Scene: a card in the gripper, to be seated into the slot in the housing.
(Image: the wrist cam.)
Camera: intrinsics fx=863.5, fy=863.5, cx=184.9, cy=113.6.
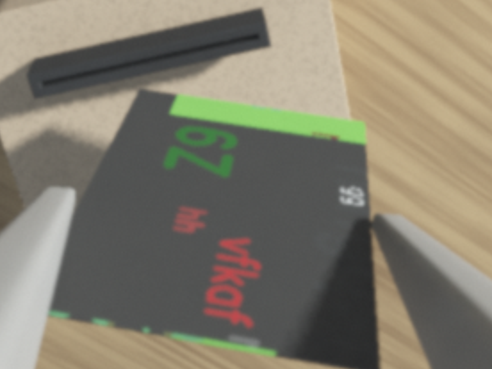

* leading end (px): (250, 106)
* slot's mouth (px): (148, 61)
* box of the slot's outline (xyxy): [43, 35, 255, 87]
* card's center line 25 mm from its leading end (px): (239, 154)
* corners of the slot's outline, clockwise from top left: (43, 81), (254, 35), (255, 40), (44, 87)
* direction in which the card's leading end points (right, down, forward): [0.16, -0.42, 0.90]
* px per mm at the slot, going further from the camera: 3.9
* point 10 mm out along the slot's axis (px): (146, 76)
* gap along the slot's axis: 7.9 mm
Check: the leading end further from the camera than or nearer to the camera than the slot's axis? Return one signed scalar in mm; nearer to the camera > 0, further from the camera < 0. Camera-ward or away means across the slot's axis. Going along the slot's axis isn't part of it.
-9.8
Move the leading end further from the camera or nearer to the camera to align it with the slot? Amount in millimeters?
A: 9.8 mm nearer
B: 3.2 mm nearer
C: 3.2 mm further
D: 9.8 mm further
A
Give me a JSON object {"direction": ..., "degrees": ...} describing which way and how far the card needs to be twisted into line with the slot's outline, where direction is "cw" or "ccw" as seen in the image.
{"direction": "ccw", "degrees": 18}
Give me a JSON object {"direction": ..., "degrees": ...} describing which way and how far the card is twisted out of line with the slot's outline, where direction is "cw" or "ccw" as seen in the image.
{"direction": "cw", "degrees": 18}
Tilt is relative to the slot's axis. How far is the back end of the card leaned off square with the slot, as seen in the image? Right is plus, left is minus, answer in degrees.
-9°
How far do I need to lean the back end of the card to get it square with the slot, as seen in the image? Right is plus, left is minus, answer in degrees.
9°
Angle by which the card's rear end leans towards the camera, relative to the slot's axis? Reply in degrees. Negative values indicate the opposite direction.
-1
